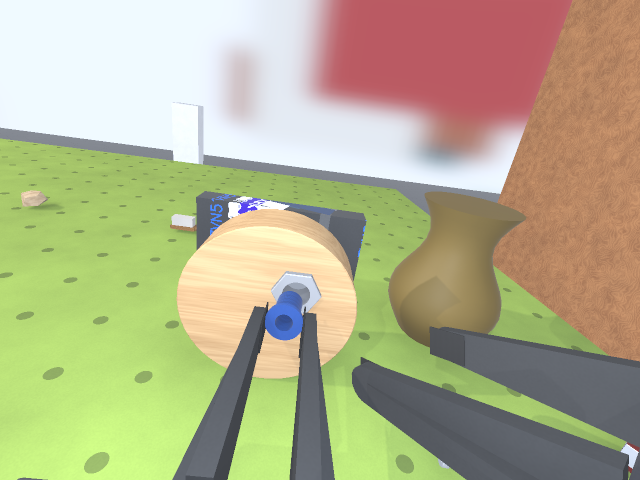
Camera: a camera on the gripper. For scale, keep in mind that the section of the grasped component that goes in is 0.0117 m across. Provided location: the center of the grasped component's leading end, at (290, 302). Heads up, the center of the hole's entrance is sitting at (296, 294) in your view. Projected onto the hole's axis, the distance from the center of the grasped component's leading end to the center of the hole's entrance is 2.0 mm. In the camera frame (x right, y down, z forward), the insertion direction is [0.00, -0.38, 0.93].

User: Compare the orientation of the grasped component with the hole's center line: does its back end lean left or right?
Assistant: left
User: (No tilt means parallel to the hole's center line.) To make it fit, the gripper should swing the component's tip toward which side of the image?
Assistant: Left
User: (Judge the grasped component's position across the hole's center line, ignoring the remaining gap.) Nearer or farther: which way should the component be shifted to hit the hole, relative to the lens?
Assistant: Nearer
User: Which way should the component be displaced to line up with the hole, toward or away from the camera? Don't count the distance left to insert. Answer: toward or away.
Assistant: toward
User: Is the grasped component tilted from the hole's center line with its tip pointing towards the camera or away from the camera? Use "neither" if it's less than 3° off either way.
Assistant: away
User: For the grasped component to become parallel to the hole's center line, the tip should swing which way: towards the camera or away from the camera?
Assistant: towards
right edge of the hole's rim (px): (309, 296)
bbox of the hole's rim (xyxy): [281, 282, 310, 306]
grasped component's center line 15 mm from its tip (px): (285, 318)
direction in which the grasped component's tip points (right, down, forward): [0.04, -0.24, 0.97]
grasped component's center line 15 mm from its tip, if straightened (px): (286, 322)
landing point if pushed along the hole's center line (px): (290, 300)
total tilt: 9°
